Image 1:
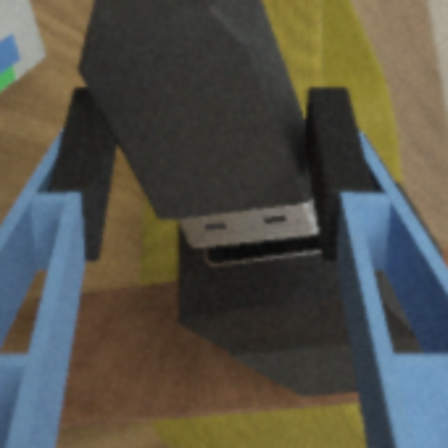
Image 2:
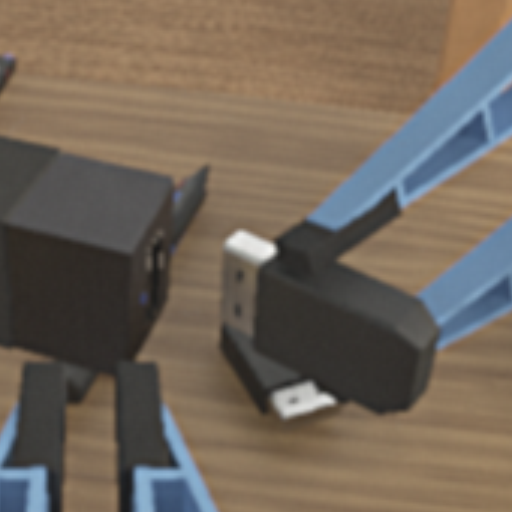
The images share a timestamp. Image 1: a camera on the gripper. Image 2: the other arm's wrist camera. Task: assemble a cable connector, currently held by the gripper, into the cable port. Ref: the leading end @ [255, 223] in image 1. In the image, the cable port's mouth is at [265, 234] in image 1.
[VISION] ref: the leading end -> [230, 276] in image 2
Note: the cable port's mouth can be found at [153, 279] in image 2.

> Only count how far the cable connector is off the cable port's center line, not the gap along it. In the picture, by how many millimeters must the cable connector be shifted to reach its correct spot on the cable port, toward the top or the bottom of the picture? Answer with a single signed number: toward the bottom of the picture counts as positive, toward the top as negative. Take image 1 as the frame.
-3.4 mm

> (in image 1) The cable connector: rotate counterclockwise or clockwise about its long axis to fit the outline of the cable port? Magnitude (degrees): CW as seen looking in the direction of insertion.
0°

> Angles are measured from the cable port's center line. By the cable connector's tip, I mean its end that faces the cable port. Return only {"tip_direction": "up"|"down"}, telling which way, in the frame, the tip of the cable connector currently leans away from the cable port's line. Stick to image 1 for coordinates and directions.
{"tip_direction": "down"}

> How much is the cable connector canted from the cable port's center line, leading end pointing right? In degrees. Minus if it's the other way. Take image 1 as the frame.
-2

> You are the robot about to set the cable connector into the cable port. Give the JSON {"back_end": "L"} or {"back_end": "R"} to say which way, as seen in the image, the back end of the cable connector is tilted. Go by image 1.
{"back_end": "R"}
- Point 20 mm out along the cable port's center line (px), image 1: [227, 199]
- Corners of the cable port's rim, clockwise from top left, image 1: [206, 221], [325, 203], [329, 249], [207, 264]
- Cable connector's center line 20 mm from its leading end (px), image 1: [219, 142]
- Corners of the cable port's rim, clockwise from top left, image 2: [161, 229], [157, 306], [145, 327], [148, 250]
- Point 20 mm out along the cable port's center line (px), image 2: [237, 301]
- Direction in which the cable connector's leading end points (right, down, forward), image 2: [-0.74, -0.39, 0.55]
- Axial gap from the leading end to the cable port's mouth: 17.0 mm
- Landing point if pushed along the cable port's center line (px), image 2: [159, 258]
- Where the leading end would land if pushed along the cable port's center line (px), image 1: [286, 251]
